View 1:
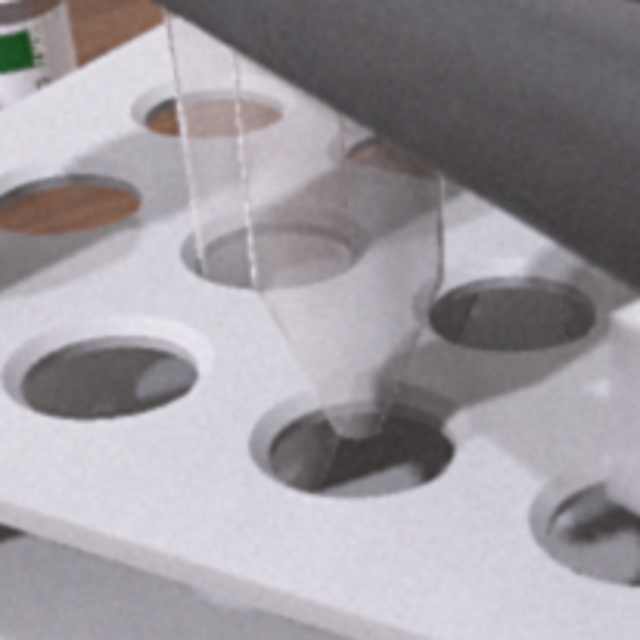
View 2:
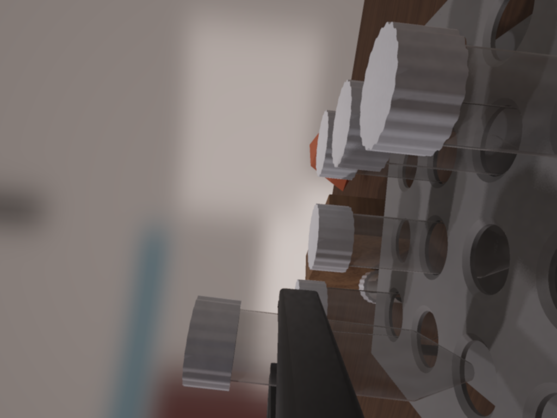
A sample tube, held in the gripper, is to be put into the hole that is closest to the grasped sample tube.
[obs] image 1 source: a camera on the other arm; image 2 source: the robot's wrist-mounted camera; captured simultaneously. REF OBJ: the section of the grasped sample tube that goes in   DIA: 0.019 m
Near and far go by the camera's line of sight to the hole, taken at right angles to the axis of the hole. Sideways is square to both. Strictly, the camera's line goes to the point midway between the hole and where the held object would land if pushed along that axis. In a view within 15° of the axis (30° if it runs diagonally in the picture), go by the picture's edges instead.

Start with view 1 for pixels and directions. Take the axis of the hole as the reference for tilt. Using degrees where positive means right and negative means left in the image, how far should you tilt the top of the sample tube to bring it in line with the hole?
-2°
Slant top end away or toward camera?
toward
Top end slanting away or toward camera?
away
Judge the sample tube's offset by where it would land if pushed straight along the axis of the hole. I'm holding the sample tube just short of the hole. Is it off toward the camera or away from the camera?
It's off away from the camera.
